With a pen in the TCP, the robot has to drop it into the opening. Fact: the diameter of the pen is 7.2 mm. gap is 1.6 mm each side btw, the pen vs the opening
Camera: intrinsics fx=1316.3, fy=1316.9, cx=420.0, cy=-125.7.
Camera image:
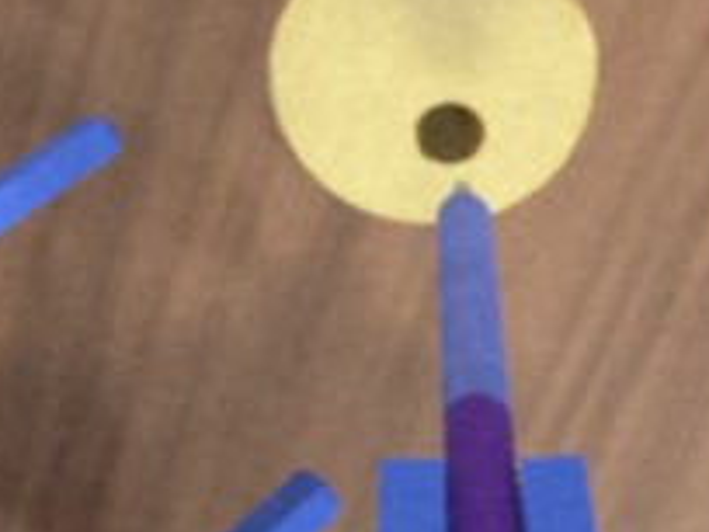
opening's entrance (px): (449, 135)
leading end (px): (461, 178)
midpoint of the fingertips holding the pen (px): (481, 491)
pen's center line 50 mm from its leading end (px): (478, 435)
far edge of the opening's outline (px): (451, 166)
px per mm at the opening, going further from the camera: 6.1
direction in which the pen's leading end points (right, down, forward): [0.00, -0.30, 0.95]
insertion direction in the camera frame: [0.00, -0.30, 0.95]
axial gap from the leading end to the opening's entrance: 13.9 mm
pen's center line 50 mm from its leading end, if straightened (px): (478, 435)
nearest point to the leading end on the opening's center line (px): (452, 184)
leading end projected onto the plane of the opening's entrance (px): (457, 129)
